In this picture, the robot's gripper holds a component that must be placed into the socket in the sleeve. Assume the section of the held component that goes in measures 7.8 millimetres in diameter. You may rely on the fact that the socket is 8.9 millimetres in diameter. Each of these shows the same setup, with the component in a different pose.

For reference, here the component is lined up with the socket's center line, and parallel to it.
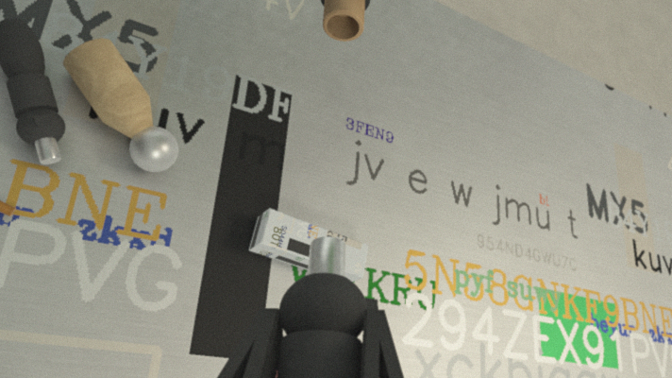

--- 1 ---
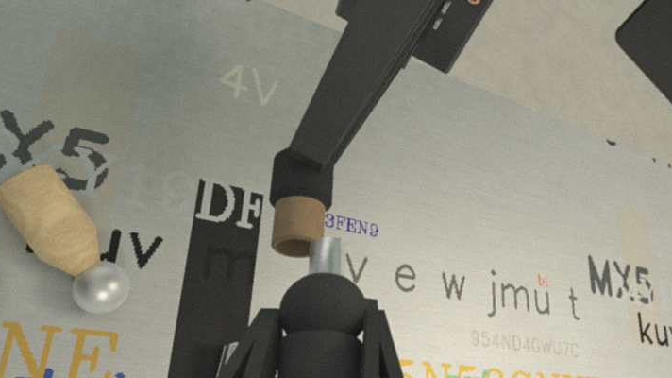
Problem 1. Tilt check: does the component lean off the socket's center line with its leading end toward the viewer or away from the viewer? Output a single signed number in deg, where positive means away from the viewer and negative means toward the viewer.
1
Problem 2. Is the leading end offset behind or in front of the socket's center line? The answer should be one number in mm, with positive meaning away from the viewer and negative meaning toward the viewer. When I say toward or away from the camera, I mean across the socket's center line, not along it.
-3.3
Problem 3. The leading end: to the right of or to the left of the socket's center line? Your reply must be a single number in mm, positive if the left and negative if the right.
-6.8
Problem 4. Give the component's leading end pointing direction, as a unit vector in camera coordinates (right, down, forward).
[0.00, -0.86, 0.51]

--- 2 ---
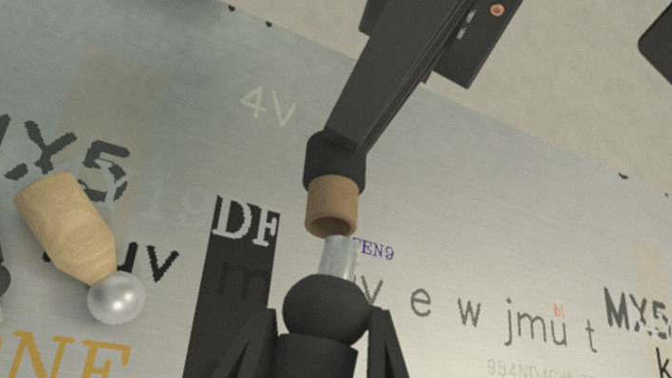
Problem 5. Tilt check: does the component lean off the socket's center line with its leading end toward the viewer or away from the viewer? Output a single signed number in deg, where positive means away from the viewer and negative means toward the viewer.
-13
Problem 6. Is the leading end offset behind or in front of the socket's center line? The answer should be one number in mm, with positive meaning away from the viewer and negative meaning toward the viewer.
-0.4
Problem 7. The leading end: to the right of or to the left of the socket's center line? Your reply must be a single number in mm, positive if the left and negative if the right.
-2.9
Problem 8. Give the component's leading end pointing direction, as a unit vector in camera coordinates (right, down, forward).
[0.18, -0.90, 0.39]

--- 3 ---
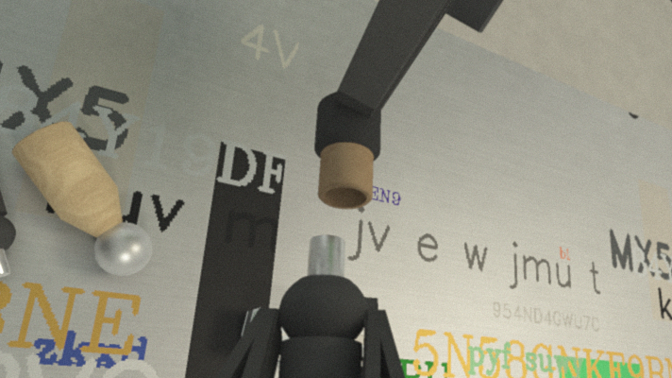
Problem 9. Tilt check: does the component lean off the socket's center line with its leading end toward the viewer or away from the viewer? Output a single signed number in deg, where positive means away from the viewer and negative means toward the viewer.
-4
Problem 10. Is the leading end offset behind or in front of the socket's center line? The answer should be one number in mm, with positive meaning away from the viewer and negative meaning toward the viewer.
7.7
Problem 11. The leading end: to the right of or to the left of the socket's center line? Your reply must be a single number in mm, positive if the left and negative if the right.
3.2
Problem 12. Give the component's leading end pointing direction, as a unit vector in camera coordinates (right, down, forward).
[0.00, -0.91, 0.41]

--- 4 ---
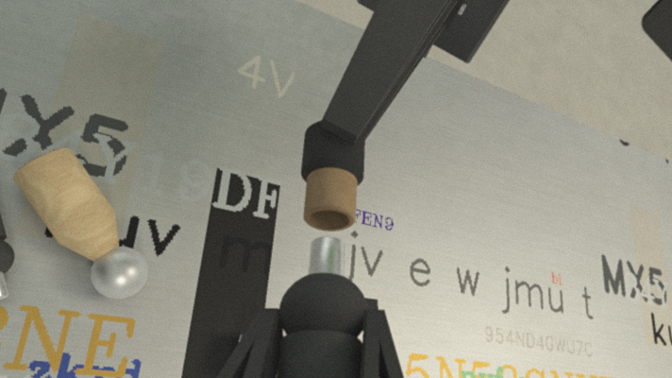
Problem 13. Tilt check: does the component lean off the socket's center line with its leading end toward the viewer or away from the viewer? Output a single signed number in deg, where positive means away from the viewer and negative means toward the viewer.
0
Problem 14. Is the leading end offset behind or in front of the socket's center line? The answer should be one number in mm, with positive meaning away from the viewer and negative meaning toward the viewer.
1.9
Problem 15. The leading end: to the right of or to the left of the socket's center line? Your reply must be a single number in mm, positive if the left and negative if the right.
-0.2
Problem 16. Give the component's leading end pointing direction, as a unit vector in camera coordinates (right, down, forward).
[0.00, -0.86, 0.51]

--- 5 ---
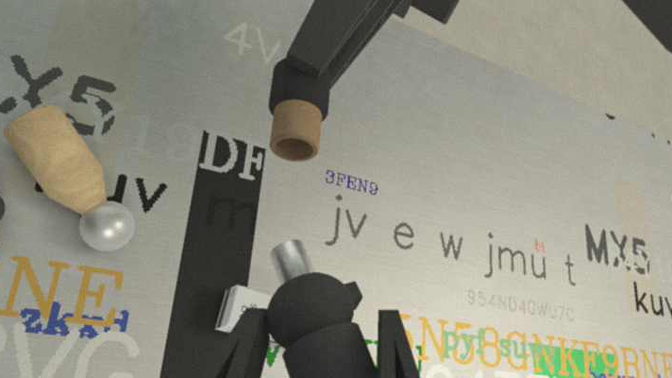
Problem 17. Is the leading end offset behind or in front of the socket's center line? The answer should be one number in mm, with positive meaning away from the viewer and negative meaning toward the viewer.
2.0
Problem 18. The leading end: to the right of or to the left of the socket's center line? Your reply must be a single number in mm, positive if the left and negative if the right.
-0.7
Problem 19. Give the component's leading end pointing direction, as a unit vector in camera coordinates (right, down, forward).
[-0.40, -0.81, 0.44]

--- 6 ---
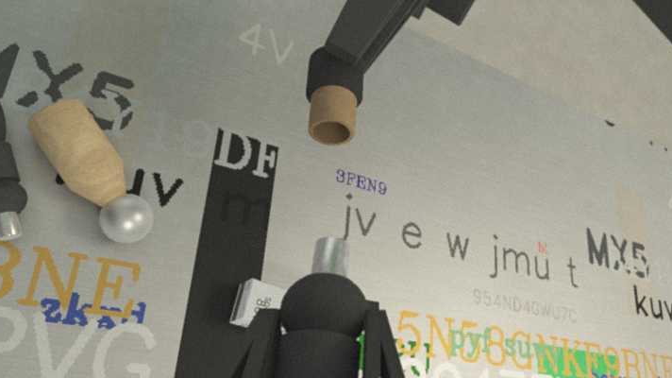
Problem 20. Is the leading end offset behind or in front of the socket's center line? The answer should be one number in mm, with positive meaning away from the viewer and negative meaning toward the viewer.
0.8
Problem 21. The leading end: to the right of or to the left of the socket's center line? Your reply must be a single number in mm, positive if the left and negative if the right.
-2.0
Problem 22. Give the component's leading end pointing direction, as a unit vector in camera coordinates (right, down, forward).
[0.05, -0.85, 0.52]

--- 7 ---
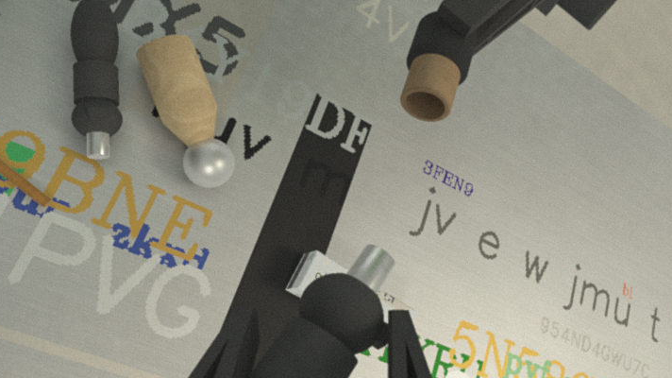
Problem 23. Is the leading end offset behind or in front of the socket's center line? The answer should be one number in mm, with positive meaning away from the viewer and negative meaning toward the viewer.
16.0
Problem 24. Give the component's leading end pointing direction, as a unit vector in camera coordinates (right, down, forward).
[0.51, -0.73, 0.45]
